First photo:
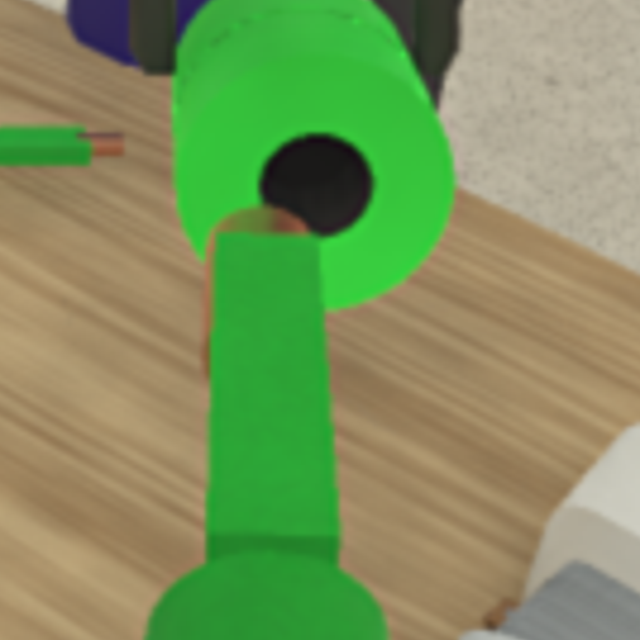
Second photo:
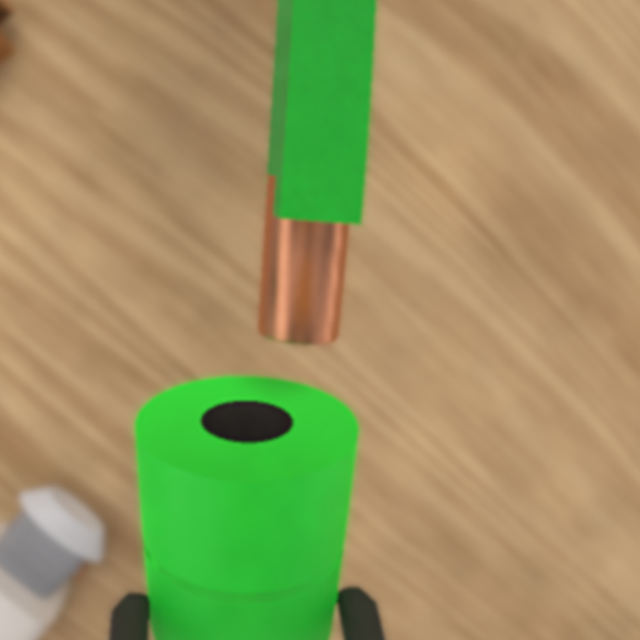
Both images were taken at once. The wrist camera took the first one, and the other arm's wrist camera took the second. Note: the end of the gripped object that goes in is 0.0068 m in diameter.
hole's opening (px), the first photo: (316, 186)
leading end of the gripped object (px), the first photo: (259, 251)
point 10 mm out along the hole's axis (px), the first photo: (331, 244)
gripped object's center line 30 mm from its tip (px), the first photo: (265, 548)
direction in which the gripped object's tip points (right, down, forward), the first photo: [0.00, -0.64, 0.77]
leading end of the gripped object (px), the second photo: (297, 334)
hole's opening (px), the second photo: (247, 420)
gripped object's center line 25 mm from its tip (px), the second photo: (319, 28)
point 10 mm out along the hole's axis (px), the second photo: (249, 305)
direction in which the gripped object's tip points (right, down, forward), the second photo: [-0.06, 0.95, 0.31]
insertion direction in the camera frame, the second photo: [-0.01, 0.92, 0.40]
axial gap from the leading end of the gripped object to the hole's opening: 7 mm
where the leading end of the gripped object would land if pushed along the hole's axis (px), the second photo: (293, 410)
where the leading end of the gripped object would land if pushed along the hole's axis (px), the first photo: (253, 210)

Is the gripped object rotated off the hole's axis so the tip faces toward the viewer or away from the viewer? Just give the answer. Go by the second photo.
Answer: toward

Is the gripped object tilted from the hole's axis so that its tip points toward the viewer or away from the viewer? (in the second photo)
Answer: toward

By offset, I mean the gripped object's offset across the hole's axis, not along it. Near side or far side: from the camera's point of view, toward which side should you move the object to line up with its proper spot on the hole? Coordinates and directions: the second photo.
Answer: Near side

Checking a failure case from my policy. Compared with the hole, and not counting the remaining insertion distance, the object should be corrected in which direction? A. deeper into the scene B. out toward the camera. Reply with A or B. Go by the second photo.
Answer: B

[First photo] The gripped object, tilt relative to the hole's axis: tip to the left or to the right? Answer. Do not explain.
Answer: right

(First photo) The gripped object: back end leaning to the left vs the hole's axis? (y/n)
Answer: yes
